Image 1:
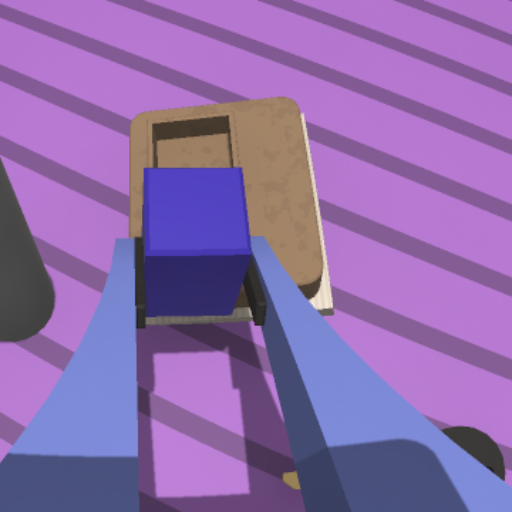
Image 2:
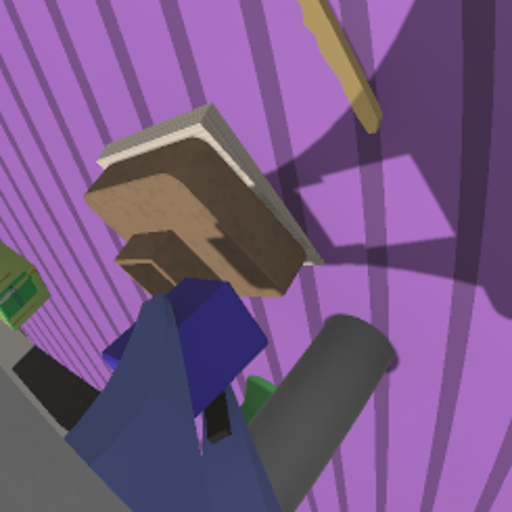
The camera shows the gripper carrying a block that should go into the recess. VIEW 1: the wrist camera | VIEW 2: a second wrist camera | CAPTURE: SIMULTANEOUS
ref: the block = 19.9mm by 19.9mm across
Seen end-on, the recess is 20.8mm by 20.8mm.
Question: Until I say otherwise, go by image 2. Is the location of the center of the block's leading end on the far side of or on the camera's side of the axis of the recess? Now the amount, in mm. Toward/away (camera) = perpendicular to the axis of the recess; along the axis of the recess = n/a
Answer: 30.9 mm to the camera's side
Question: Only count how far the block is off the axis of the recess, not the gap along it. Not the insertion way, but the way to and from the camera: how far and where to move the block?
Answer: 30.9 mm farther from the camera
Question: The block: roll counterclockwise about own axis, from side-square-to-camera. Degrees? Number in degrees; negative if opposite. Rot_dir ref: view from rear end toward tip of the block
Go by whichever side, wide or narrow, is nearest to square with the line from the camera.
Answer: -26
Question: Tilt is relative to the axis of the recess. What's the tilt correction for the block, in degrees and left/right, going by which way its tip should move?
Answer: 12° left
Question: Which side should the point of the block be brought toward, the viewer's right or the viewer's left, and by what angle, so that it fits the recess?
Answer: The viewer's left, 12°
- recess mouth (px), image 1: [192, 152]
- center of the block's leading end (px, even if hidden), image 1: [185, 278]
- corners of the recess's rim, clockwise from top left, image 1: [152, 123], [228, 115], [235, 183], [153, 191]
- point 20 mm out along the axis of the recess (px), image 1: [182, 108]
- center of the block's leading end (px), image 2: [228, 307]
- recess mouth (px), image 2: [157, 286]
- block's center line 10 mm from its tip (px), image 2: [200, 333]
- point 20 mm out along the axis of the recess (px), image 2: [119, 339]
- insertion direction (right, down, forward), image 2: [0.54, -0.70, 0.46]
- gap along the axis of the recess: 3.7 mm
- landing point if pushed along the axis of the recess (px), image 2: [235, 295]
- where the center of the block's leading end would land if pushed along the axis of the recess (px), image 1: [187, 283]
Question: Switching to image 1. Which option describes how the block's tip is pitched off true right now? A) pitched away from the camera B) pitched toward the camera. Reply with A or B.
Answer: B
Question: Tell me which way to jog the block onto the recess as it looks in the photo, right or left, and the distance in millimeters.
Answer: Right, 9.3 millimeters
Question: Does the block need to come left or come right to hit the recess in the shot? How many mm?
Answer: Right, 9.3 mm
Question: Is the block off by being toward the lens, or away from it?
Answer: Toward the lens, 35.1 mm.
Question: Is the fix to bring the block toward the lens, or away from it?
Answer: Away from the lens, 35.1 mm.
